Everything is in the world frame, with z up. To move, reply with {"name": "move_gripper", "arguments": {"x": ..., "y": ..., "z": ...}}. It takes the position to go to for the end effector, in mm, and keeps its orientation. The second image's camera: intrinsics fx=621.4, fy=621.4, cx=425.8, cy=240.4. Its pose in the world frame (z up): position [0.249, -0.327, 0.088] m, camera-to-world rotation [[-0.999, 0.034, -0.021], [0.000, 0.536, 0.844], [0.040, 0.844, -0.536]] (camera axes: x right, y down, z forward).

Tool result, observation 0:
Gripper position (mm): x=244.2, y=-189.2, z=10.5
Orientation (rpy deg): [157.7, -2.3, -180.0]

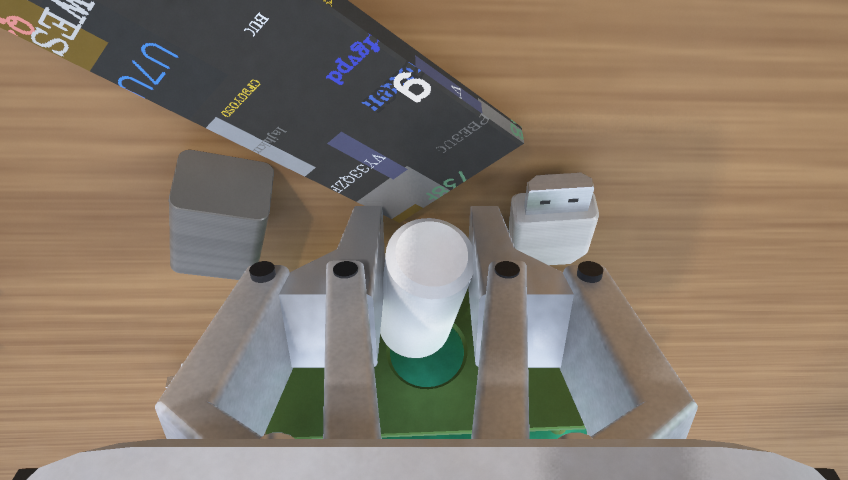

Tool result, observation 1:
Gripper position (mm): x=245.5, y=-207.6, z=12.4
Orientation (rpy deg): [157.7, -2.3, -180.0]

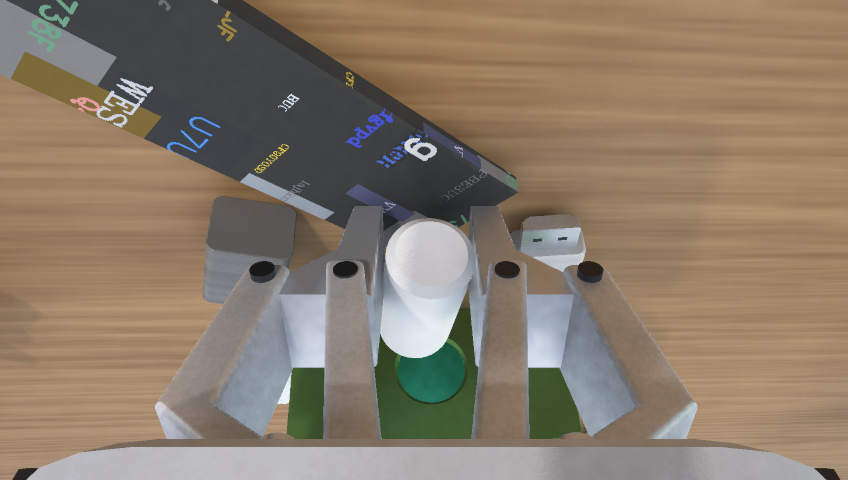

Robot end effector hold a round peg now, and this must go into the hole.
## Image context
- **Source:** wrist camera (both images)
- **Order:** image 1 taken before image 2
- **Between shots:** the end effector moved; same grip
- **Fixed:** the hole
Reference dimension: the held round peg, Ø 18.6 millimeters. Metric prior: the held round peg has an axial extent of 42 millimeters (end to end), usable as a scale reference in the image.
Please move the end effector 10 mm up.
{"name": "move_gripper", "arguments": {"x": 245.5, "y": -207.6, "z": 22.4}}

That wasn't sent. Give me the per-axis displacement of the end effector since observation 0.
x=1.3, y=-18.4, z=1.9

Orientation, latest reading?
[157.7, -2.3, -180.0]

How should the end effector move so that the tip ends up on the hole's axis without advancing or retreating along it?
{"name": "move_gripper", "arguments": {"x": 240.9, "y": -207.6, "z": 14.4}}
